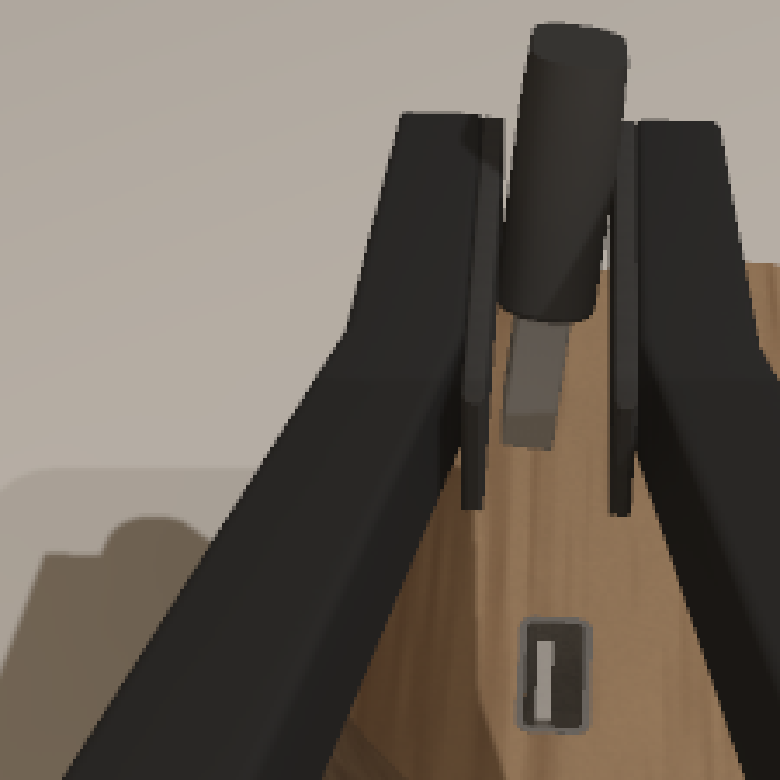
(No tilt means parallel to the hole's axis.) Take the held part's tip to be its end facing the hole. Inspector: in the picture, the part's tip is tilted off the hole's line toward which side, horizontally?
Left

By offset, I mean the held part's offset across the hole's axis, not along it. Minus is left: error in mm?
-3 mm

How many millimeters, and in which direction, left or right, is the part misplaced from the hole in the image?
3 mm, left

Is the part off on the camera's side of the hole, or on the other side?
the other side

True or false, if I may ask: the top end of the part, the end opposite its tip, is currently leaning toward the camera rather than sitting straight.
False

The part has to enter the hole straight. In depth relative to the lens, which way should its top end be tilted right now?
Toward the lens
